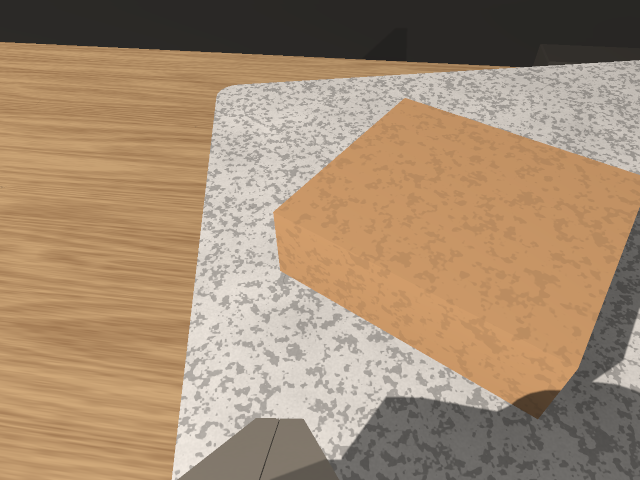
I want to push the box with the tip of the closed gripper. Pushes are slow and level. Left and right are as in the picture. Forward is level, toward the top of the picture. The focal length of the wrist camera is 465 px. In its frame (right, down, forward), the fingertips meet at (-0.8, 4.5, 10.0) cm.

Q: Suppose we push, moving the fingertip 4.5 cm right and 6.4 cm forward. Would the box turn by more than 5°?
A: No

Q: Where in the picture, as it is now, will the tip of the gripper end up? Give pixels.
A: (439, 233)

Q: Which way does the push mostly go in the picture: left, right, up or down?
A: up

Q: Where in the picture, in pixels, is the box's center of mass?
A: (458, 226)

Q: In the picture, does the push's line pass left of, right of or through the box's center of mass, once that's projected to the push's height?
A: Through it
